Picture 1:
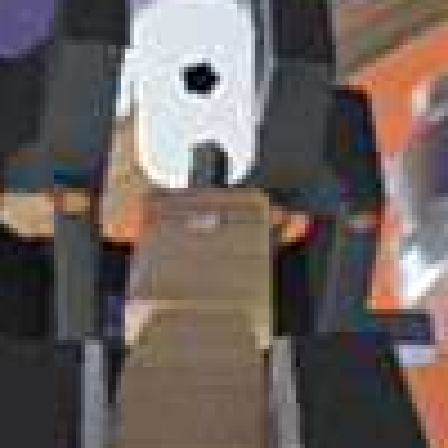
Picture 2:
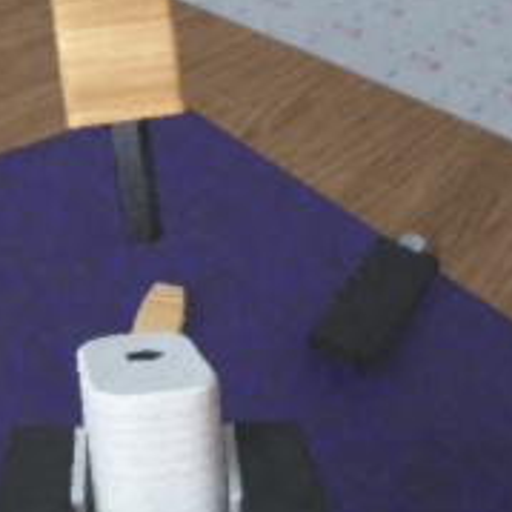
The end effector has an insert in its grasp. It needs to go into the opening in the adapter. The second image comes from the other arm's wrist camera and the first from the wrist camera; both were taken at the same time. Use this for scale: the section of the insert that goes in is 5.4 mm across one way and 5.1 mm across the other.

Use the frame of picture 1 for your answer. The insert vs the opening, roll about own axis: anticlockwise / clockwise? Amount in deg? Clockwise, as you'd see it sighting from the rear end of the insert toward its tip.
Hard to tell from this view: probably between 19 degrees clockwise and 12 degrees anticlockwise. I'd look again from closer, or from another side.
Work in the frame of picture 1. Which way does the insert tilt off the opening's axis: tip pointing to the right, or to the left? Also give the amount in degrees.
right, 3 degrees
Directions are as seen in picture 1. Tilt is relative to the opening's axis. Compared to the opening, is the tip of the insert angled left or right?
Right.
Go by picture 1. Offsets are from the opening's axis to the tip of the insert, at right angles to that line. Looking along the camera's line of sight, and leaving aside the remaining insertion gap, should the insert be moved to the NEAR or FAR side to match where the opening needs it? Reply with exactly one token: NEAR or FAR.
NEAR
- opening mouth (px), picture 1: (199, 79)
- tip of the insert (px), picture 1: (208, 155)
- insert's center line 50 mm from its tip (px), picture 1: (195, 363)
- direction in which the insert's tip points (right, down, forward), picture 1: [-0.01, -0.25, 0.97]
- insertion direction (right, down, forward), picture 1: [-0.07, -0.24, 0.97]
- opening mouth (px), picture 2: (144, 355)
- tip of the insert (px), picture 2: (143, 240)
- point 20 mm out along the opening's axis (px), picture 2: (132, 216)
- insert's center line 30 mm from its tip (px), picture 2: (113, 16)
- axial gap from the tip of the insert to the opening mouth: 17 mm
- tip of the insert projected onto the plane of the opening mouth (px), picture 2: (153, 363)
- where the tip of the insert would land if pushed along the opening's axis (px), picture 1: (205, 105)
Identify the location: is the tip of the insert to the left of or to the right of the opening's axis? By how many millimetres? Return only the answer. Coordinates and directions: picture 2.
right, 1 mm
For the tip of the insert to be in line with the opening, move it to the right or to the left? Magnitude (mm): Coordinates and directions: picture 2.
left, 1 mm
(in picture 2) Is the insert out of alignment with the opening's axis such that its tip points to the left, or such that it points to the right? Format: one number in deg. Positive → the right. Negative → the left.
3
